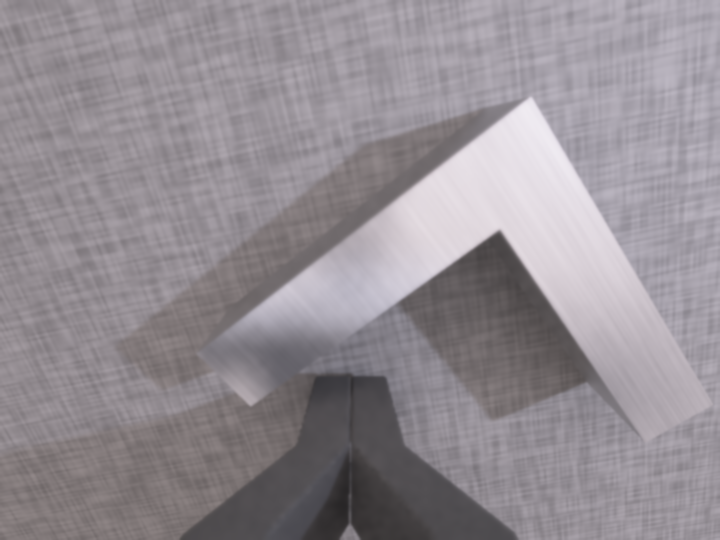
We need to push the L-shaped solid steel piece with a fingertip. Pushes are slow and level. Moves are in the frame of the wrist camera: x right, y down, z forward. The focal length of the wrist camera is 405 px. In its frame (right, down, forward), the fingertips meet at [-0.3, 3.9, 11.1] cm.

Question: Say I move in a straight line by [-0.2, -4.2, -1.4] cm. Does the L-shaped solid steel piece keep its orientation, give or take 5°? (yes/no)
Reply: no
